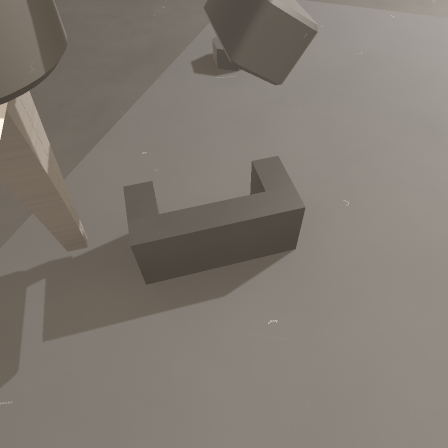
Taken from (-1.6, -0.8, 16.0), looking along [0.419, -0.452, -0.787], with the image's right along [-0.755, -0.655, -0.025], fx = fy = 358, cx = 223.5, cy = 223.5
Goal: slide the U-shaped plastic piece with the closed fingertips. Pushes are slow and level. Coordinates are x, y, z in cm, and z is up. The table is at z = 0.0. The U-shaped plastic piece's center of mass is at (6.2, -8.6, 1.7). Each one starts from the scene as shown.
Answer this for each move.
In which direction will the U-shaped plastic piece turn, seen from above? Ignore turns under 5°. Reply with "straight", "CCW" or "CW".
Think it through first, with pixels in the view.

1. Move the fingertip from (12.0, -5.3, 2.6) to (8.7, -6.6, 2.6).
Center of mass: (215, 226)
Path: (86, 196) to (149, 213)
Looking along the push, its line passes 0.9 cm right of the center of mass.
The fingertip meets that side 34° from head-on, so it slides along it, and the force ends up near the center of mass.
Answer: straight

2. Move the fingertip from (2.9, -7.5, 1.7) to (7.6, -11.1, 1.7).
Center of mass: (215, 226)
Path: (254, 277) to (227, 185)
Looking along the push, its line passes 1.2 cm right of the center of mass.
Pushing on the right turns it counterclockwise.
Answer: CCW

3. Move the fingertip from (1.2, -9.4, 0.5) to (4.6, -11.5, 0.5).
Center of mass: (215, 226)
Path: (305, 283) to (273, 221)
Looking along the push, its line passes 3.3 cm right of the center of mass.
Pushing on the right turns it counterclockwise.
Answer: CCW

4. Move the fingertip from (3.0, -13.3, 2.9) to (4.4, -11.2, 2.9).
Center of mass: (215, 226)
Path: (325, 186) to (276, 196)
The line of the push goes through the center of mass.
That leaves almost no lever to turn it.
Answer: straight

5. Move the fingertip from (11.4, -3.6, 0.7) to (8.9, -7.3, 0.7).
Center of mass: (215, 226)
Path: (78, 246) to (163, 227)
Looking along the push, its line passes 1.5 cm left of the center of mass.
Pushing on the left turns it clockwise.
Answer: CW

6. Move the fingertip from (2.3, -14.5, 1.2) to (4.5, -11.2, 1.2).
Center of mass: (215, 226)
Path: (341, 201) to (272, 218)
The line of the push goes through the center of mass.
That leaves almost no lever to turn it.
Answer: straight
